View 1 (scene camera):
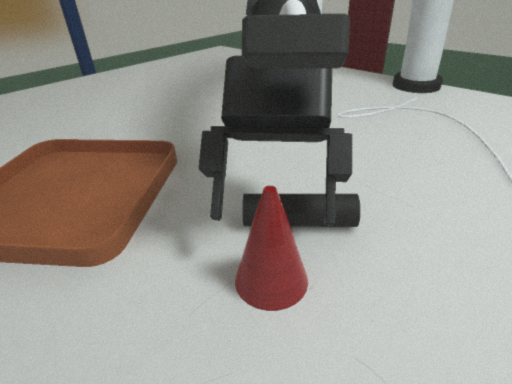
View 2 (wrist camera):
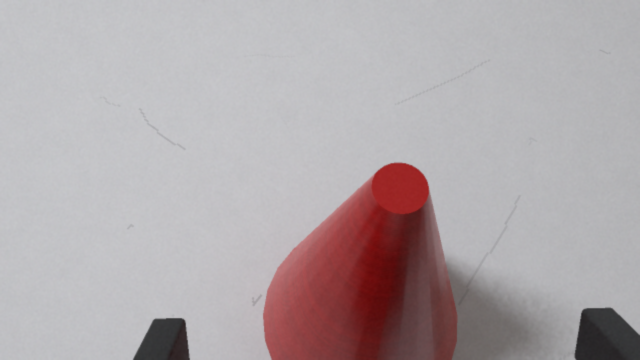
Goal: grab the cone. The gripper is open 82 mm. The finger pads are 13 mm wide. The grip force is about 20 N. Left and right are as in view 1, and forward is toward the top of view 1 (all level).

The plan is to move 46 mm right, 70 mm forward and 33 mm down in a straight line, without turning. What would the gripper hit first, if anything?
The plastic rod
